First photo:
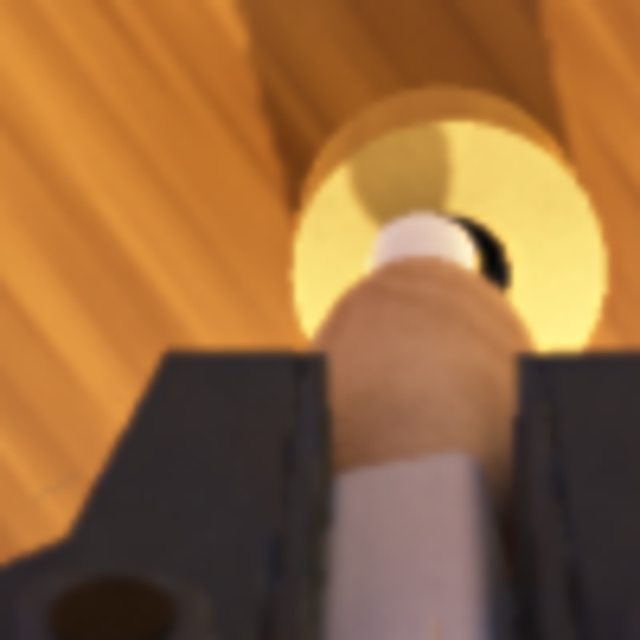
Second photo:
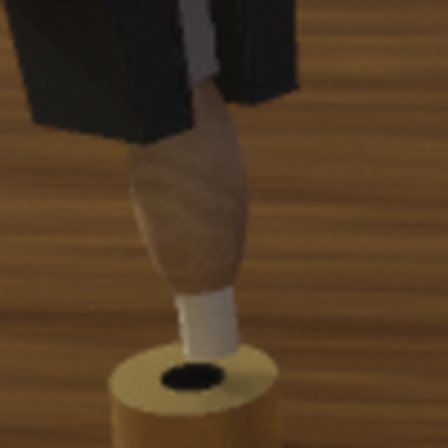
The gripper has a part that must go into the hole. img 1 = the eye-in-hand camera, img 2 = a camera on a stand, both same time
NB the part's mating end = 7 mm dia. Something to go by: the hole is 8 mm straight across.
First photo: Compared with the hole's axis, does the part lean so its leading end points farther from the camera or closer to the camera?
Closer
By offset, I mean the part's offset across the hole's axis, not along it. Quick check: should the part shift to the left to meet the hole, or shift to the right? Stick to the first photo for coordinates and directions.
It should shift to the right.
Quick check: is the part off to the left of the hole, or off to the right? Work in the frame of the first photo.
It's off to the left.
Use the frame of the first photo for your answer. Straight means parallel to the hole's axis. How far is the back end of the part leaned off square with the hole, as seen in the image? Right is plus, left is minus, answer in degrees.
-3°
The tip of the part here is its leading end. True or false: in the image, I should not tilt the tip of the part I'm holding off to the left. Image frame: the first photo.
False
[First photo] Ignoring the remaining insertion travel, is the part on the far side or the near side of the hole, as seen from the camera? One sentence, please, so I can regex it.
It is on the near side.
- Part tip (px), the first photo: (422, 262)
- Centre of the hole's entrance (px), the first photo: (449, 275)
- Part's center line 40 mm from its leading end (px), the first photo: (422, 597)
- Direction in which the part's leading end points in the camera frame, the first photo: [0.00, -0.39, 0.92]
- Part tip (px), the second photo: (212, 351)
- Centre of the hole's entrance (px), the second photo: (193, 377)
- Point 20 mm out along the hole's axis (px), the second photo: (181, 232)
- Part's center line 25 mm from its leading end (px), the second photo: (185, 161)
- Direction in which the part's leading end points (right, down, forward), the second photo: [0.13, 0.96, 0.24]
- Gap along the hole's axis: 3.5 mm
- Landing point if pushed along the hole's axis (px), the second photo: (214, 376)
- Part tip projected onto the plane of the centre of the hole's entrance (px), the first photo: (420, 248)
